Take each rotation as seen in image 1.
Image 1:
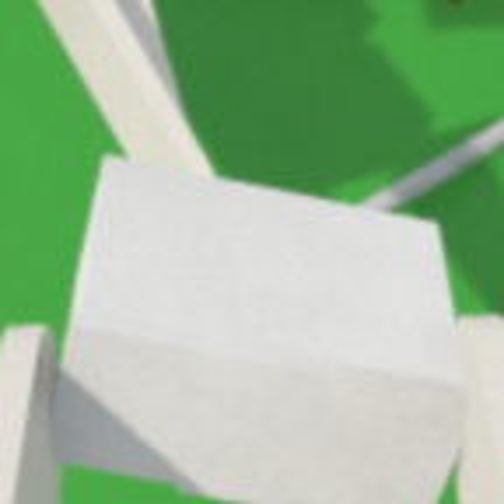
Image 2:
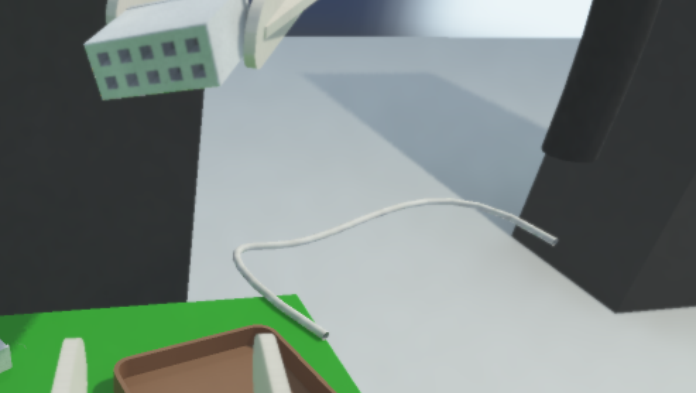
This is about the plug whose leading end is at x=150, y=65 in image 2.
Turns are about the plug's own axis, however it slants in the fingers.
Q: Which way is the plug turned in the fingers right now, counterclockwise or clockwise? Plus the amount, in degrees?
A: Clockwise, 15°

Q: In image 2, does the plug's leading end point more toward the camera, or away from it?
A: Toward

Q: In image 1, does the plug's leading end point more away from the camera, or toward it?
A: Away
